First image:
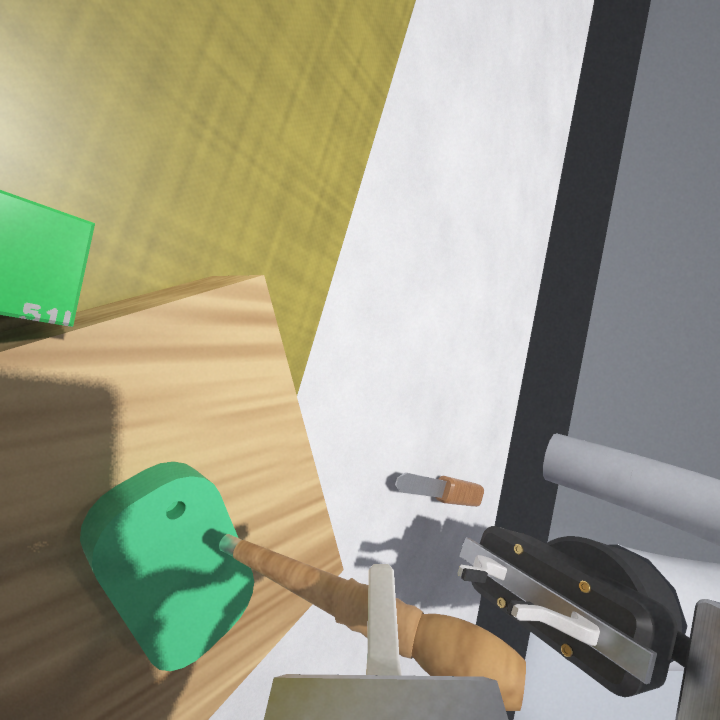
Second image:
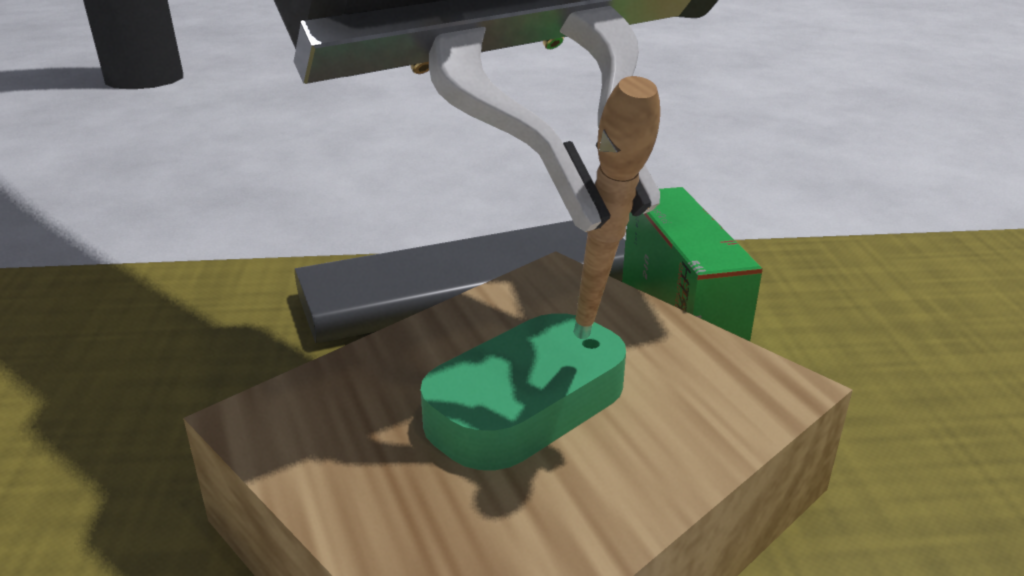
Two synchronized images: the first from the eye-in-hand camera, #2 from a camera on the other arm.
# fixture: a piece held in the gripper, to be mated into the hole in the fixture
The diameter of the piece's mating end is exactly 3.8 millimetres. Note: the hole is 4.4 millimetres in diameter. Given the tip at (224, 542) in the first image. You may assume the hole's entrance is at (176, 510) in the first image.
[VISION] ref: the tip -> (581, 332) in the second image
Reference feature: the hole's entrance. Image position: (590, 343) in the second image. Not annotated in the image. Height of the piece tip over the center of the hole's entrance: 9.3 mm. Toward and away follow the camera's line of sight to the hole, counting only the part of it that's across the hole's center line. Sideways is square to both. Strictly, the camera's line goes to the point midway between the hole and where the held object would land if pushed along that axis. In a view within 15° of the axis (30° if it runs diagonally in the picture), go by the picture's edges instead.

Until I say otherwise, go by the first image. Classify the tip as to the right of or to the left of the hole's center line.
right
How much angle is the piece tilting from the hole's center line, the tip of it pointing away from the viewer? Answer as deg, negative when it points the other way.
-12
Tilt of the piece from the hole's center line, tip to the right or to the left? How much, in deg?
left, 13°
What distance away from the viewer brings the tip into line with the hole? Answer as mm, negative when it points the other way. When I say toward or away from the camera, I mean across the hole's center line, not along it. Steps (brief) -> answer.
The first image: tip at (224, 542), hole at (176, 510)
The second image: tip at (581, 332), hole at (590, 343)
Let g be the gap along the axis, d the offset away from the first image's camera, and s the offset to the right in the first image
s ≈ 2.4 mm
In the first image it looks 13.3 mm out along the axis: 0.58 g + 0.82 d - 0.02 s = 13.3
In the second image it looks 2.3 mm out along the axis: 0.84 g - 0.49 d - 0.24 s = 2.3
Solving: g = 9.1 mm, d = 9.8 mm
Final answer: -9.8
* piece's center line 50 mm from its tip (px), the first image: (429, 640)
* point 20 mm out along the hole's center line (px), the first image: (215, 551)
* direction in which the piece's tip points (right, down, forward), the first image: [-0.90, -0.15, 0.41]
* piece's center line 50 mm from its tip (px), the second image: (621, 159)
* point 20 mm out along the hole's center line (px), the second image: (595, 271)
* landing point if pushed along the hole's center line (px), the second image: (580, 366)
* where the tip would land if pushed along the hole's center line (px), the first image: (207, 525)
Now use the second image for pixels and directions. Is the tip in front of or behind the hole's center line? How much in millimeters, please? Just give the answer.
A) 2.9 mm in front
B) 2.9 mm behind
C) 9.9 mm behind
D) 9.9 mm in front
D
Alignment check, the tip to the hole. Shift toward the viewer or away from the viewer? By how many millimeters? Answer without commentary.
away, 9.9 mm
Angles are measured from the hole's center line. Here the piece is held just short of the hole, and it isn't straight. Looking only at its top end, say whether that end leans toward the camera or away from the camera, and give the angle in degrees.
Toward the camera, 16°
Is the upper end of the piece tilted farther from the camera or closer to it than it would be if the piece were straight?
closer
